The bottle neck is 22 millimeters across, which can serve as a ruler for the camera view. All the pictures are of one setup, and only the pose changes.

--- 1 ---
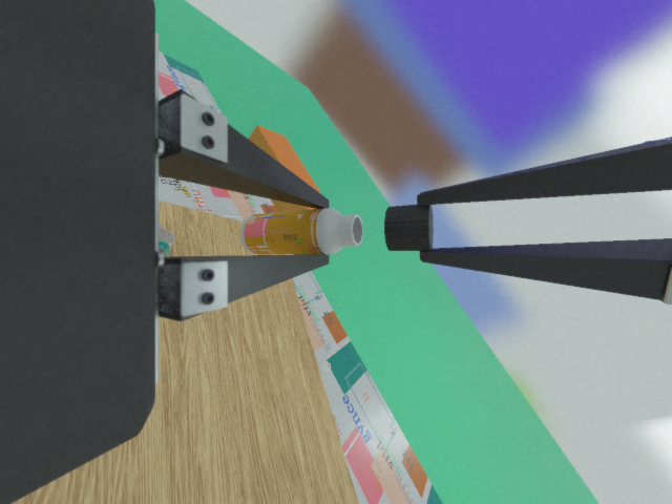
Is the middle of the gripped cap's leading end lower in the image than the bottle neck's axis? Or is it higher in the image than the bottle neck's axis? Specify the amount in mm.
0.0 mm

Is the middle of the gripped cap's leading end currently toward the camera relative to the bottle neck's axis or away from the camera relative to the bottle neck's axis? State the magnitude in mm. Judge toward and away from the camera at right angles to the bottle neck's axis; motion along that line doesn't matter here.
0.0 mm

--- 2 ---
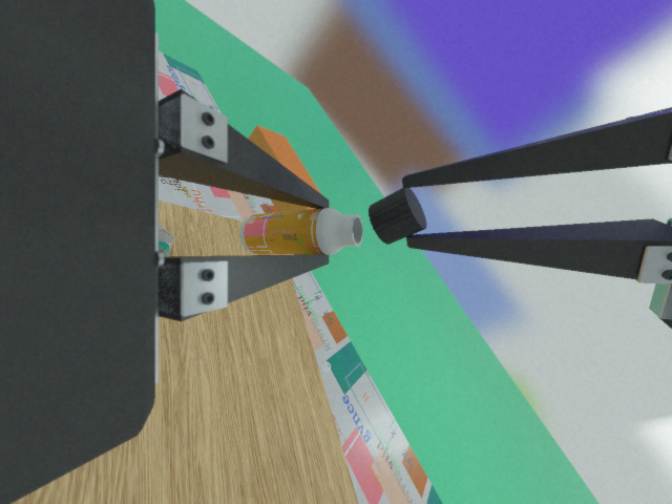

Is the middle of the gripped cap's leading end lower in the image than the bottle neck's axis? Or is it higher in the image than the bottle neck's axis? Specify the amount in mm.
Higher, 3.3 mm

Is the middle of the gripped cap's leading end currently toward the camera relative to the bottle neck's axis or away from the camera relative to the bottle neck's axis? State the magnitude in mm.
Away, 0.7 mm

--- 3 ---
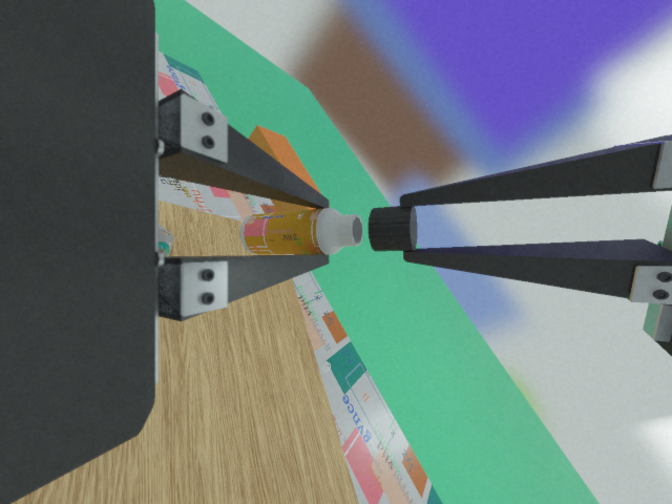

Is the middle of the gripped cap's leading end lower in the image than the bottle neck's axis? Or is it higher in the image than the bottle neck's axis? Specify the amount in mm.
Lower, 0.1 mm

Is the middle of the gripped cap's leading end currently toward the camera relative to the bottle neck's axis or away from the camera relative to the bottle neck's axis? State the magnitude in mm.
Away, 0.2 mm

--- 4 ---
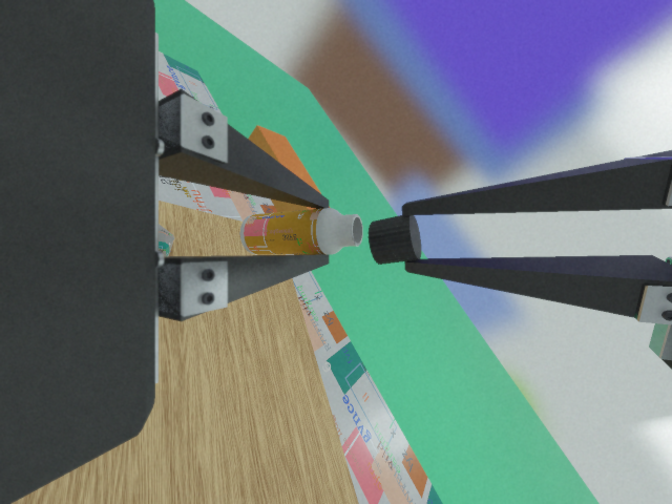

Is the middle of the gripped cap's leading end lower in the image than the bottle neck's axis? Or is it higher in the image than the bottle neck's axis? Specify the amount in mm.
Lower, 8.8 mm

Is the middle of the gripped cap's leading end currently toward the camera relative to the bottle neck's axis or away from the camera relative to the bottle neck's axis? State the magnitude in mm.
Toward, 2.4 mm
